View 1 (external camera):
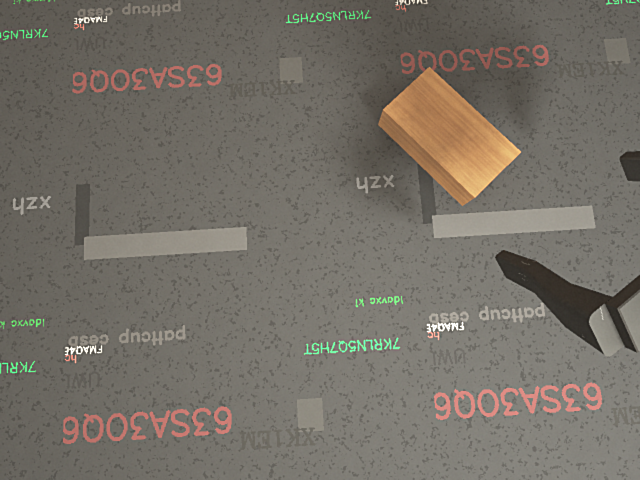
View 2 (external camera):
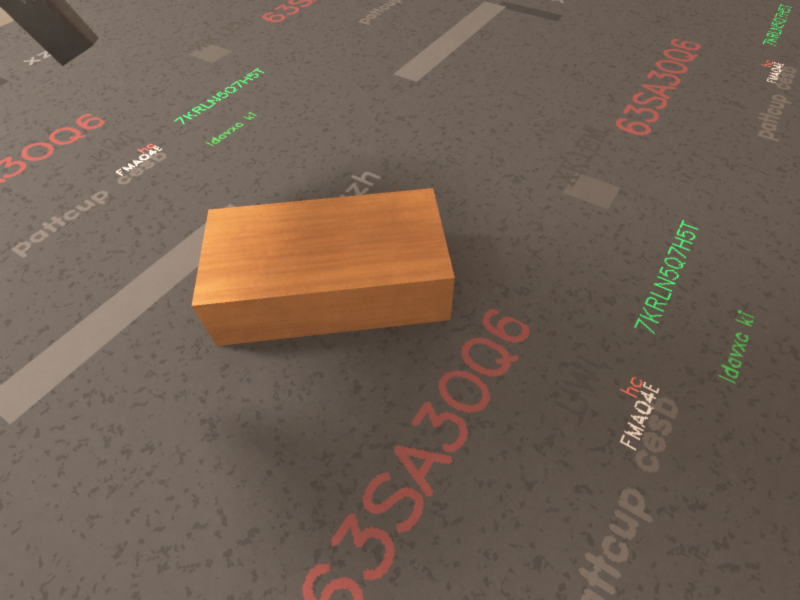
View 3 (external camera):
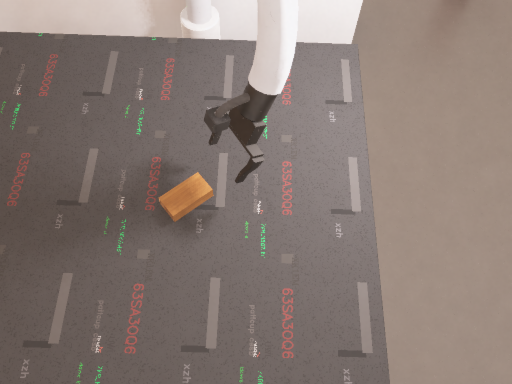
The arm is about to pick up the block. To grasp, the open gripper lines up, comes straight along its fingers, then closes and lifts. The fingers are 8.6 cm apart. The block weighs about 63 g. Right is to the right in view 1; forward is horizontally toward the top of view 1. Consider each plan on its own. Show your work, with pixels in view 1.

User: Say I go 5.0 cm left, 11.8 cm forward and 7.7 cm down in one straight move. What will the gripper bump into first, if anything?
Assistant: Path of the gripper's tip: (567, 214) to (434, 88)
Height above the table: 7.2 cm to -0.6 cm
After 10.6 cm, a finger hits the block at (413, 143).
Answer: The block

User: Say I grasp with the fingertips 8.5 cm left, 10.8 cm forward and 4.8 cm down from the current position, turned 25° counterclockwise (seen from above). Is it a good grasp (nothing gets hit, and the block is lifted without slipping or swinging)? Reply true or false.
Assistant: Open fingertips: (370, 131) and (422, 33)
Their height above the table: 2.3 cm
Way in: clear.
The fingers overlap it by 0.6 cm from their tips.
They meet a corner or a slope.
That's too steep for friction to hold.
Answer: false
